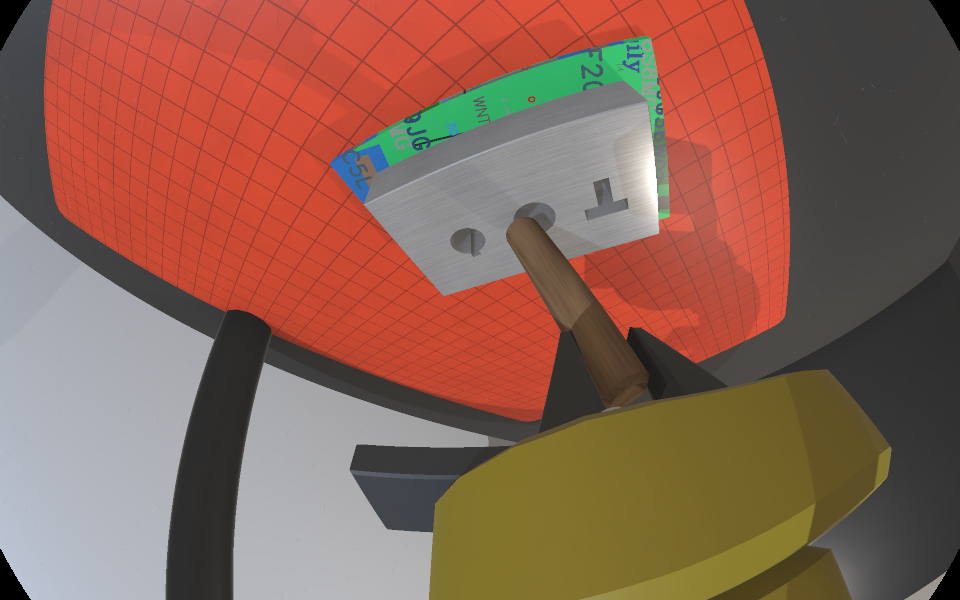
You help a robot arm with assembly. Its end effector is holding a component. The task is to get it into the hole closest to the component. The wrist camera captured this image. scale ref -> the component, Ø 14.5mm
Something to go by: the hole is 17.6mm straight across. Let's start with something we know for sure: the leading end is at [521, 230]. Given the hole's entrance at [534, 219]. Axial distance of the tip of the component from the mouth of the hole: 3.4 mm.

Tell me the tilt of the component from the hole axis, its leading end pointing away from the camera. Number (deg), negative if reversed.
8
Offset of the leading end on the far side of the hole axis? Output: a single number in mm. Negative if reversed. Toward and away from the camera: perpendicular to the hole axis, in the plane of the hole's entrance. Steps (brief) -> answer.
Leading end at [521, 230], hole at [534, 219]
Gap along the axis ≈ 3.4 mm
Pushed straight in, it lands at [520, 224]
Its miss has a component of 2.9 px away from the camera
Scale that way ≈ 1.81 px/mm
Offset = 2.9 / 1.81 = 1.6 mm
Final answer: 1.6
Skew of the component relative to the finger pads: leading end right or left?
Left
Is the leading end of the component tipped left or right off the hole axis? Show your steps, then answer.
Leading end at [521, 230]
50 mm back along its center line: [577, 313]
If it were straight, that would be at [537, 337]
The difference has a component of 43.5 px right
At about 3.22 px/mm, that's 43.5 / 3.22 = 13.5 mm
Its back end leans asin(13.5 / 50) = 16° that way, so its leading end points left
Final answer: Left
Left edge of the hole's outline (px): [513, 222]
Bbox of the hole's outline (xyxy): [513, 202, 555, 234]
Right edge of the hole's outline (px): [555, 215]
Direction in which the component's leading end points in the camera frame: [-0.25, -0.65, 0.72]
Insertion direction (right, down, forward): [-0.02, -0.81, 0.59]
